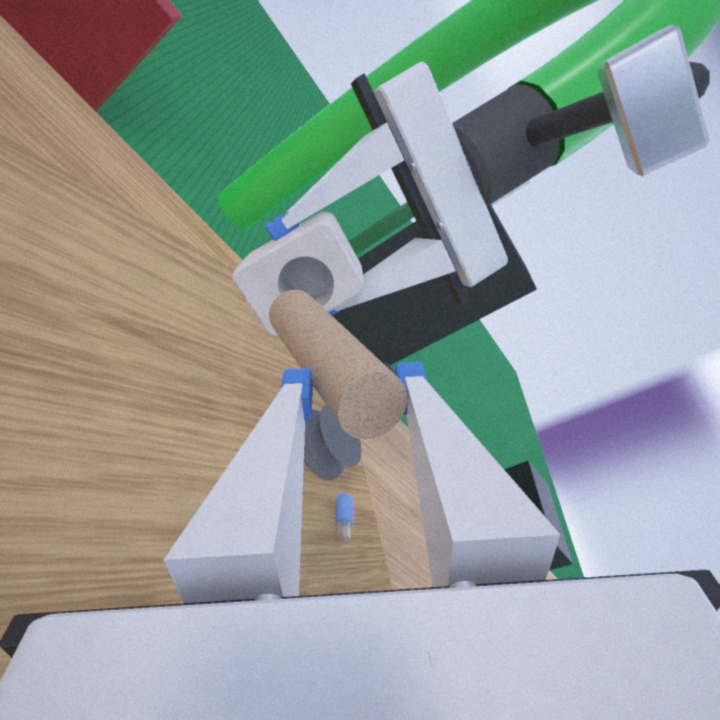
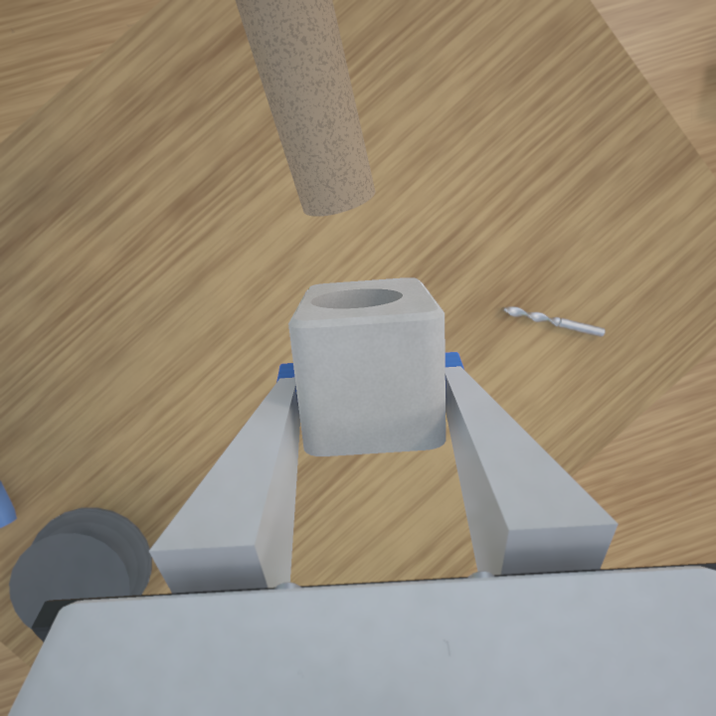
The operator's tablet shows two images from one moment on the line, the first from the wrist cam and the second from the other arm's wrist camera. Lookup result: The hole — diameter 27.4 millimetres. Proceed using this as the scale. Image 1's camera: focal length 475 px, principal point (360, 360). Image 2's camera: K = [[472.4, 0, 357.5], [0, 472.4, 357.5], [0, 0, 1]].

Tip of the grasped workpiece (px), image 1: (293, 313)
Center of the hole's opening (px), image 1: (306, 284)
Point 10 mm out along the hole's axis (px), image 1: (304, 290)
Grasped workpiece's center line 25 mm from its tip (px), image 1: (310, 333)
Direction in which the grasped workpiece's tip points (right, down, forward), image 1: [-0.38, -0.39, 0.84]
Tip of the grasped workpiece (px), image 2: (338, 200)
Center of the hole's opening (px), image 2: (356, 297)
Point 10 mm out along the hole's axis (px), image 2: (354, 263)
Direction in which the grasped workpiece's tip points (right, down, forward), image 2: [0.24, 0.78, 0.58]
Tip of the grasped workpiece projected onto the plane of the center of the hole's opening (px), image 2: (346, 294)
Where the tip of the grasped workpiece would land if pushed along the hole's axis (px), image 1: (298, 295)
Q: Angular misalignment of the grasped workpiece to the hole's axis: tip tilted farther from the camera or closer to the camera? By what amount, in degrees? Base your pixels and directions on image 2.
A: 17° farther
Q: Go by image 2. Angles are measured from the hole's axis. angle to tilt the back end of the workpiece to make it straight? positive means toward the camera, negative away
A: -17°
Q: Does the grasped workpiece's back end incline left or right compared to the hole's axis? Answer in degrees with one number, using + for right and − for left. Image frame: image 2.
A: -11
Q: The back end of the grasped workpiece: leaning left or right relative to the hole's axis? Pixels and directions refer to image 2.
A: Left
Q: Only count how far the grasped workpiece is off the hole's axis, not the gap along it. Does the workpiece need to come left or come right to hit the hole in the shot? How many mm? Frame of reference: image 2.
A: Right, 3.0 mm
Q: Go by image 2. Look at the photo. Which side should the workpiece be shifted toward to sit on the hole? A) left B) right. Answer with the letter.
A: B
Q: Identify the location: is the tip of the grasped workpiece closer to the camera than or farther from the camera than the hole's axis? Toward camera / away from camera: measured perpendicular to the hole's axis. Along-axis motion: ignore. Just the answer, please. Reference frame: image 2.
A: Farther
